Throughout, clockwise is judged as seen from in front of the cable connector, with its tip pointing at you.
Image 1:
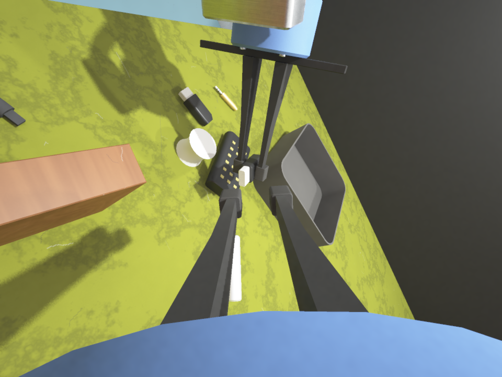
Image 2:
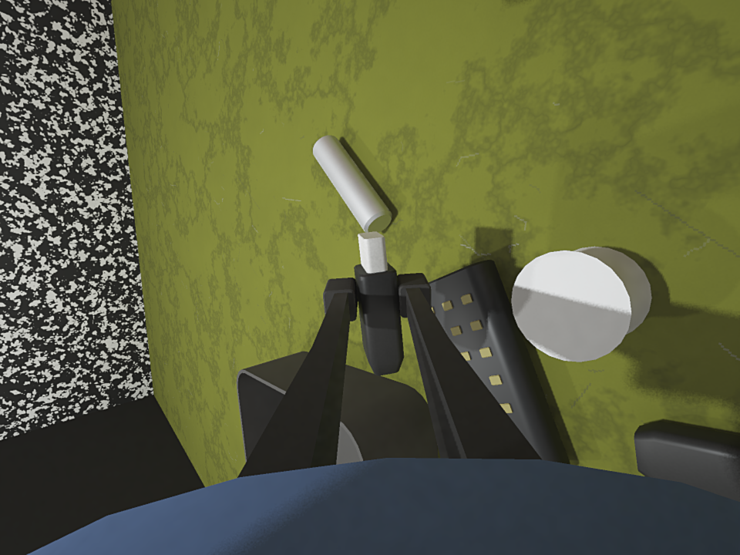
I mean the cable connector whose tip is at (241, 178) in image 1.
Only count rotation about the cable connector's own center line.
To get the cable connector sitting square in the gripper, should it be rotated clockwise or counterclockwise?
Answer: Clockwise
